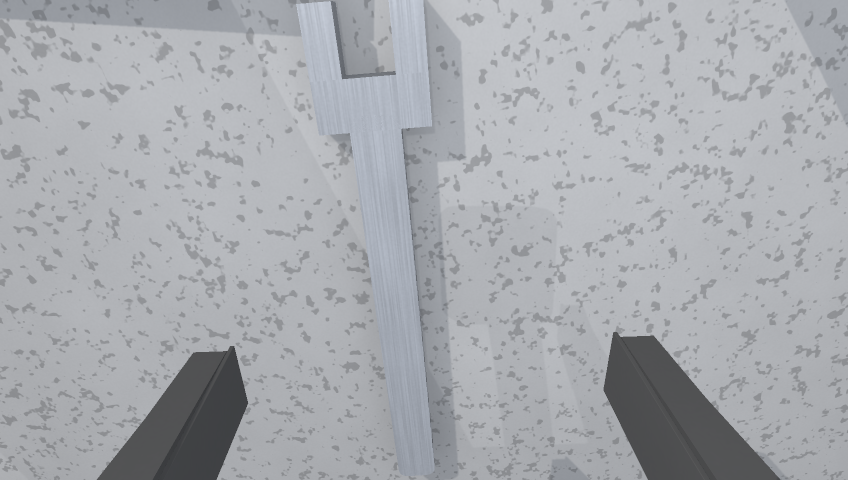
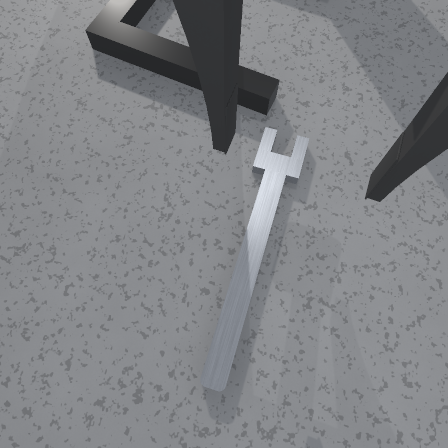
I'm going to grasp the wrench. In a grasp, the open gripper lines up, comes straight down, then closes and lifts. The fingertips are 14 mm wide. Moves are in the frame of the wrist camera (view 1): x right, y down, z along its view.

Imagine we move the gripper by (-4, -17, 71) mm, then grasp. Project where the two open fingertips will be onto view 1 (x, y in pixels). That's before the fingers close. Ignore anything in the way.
(308, 267) and (518, 259)

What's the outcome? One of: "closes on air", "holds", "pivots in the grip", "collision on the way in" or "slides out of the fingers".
holds

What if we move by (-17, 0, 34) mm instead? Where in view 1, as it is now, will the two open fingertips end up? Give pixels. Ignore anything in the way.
(226, 339) and (495, 329)

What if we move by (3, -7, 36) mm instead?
(301, 310) and (567, 301)
